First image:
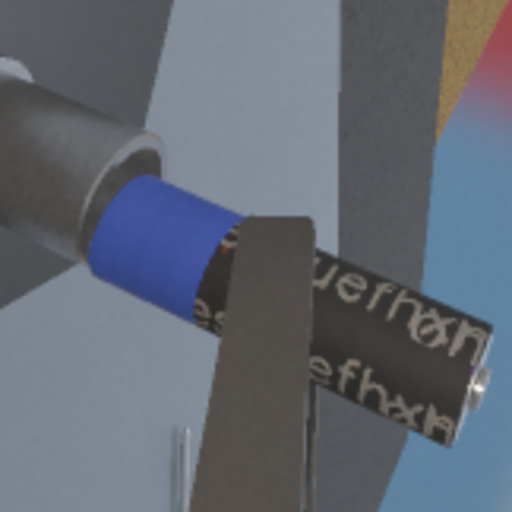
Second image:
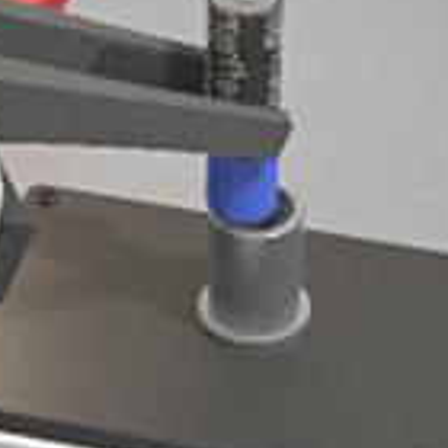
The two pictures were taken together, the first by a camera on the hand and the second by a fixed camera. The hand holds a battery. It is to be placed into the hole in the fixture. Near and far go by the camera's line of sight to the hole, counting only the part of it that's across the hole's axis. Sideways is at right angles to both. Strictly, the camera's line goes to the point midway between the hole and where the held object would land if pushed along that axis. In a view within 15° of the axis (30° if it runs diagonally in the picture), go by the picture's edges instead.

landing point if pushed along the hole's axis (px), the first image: (111,219)
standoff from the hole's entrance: 0.0020 m
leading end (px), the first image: (123,225)
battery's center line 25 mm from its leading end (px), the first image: (288,300)
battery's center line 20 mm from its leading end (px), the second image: (242,121)
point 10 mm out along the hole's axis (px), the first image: (188,229)
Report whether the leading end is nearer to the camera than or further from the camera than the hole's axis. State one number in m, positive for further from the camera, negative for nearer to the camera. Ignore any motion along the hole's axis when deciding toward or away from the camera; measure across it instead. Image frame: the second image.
-0.0010
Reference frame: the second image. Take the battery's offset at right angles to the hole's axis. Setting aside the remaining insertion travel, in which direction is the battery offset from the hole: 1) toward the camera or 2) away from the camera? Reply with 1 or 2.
1
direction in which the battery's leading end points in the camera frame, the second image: [-0.02, 0.77, 0.63]
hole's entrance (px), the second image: (256,206)
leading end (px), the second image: (241,201)
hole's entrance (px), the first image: (126,201)
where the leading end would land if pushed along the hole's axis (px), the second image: (241,209)
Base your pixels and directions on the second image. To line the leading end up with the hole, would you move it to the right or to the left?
right
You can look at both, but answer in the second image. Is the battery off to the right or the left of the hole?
It's off to the left.
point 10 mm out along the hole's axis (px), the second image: (257,167)
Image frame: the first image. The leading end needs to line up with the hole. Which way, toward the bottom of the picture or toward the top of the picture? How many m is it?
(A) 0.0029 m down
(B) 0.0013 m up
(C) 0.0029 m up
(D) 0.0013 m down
C
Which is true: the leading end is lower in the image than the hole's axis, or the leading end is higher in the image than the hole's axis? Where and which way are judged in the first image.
lower
